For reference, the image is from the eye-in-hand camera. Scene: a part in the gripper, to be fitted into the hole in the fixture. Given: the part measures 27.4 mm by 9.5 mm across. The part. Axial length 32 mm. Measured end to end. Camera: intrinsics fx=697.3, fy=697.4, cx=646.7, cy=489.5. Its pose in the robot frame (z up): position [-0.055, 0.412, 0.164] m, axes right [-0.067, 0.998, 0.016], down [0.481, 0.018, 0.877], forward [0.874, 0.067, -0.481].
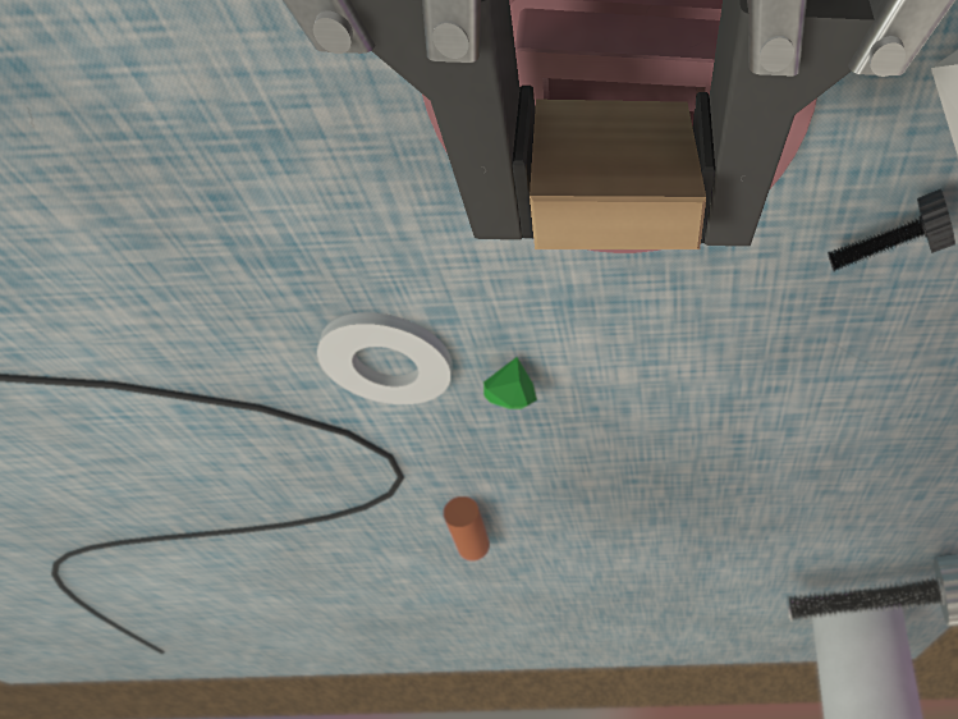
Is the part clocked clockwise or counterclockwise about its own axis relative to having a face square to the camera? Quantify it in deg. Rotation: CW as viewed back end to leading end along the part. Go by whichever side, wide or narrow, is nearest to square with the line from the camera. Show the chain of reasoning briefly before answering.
Across its leading end, its midline runs from x=541, y=124 to x=681, y=126
Square to the camera, that would run from x=541, y=129 to x=682, y=121
So it's rolled about 4° clockwise
Final answer: clockwise, 4°
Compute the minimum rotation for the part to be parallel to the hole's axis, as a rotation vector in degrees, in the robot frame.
[2, 7, 0]
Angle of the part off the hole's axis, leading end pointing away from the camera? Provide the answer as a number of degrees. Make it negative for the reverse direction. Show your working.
If it were straight, the part would be seen about 34° from end-on
It's seen about 26° from end-on
Its back end leans 34 - 26 = 8° towards the camera, so its leading end points away from the camera
Final answer: +8
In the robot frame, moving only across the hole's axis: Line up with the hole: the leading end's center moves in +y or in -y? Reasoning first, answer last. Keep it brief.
Move right ≈ 2.2 mm, along [-0.02, 1.00, 0.00]
Move away from the camera ≈ 3.3 mm, along [1.00, 0.02, 0.00]
y: 2.2 × 1.0 + 3.3 × 0.02 = 2.3 mm
Final answer: +y
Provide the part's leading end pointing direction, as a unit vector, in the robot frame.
[0.13, -0.04, -0.99]
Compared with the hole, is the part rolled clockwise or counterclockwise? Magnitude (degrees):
counterclockwise, 1°
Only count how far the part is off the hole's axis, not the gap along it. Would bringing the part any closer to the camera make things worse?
Yes
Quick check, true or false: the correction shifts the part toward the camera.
False
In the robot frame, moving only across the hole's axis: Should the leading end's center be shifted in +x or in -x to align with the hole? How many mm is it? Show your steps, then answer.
Move right ≈ 2.2 mm, along [-0.02, 1.00, 0.00]
Move away from the camera ≈ 3.3 mm, along [1.00, 0.02, 0.00]
x: 2.2 × -0.02 + 3.3 × 1.0 = 3.3 mm
Final answer: +x, 3.3 mm
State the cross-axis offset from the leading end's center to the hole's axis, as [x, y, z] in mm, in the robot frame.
[3.3, 2.3, 0.0]
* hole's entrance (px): x=623, y=115
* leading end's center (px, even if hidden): x=612, y=125
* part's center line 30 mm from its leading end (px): x=618, y=218
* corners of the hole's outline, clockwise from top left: x=542, y=77, x=705, y=87, x=696, y=148, x=546, y=141
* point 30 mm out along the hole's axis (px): x=623, y=220
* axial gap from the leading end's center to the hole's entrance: 8.3 mm
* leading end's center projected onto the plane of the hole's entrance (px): x=612, y=98
